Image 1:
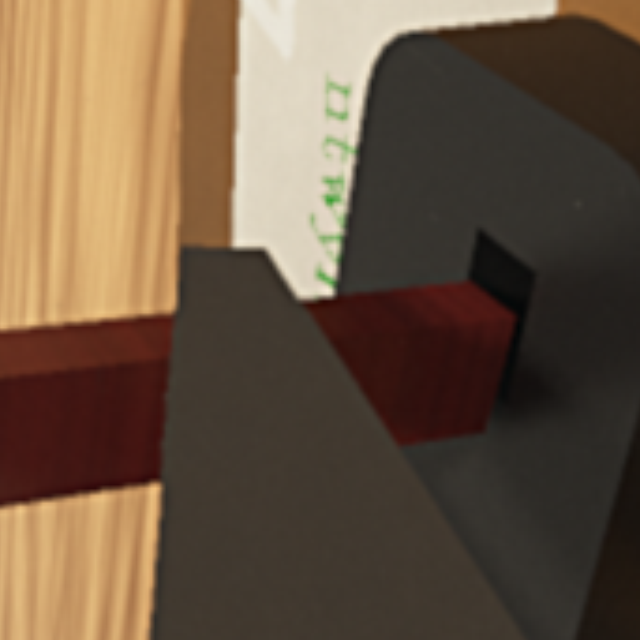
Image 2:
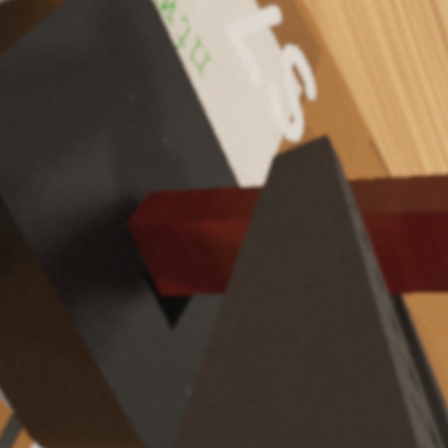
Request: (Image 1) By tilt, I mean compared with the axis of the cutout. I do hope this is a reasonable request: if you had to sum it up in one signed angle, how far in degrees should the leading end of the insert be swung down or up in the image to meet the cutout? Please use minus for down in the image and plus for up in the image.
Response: +4°

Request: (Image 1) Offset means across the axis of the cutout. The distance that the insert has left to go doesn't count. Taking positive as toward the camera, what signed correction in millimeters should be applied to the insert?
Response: +3.6 mm

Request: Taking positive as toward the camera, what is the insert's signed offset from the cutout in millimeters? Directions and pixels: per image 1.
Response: -3.6 mm

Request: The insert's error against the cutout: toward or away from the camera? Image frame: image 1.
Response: Away

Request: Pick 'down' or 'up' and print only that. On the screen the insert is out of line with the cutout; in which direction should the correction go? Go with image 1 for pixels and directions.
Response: up

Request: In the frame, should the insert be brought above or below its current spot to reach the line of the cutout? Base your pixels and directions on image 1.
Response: Above

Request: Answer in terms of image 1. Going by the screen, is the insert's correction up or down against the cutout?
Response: The correction is up on the screen.

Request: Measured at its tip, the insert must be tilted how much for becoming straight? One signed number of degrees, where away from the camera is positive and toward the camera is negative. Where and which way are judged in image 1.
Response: -2°

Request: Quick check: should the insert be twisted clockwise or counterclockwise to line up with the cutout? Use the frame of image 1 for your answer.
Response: clockwise

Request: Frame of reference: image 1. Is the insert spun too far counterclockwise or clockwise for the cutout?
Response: Counterclockwise
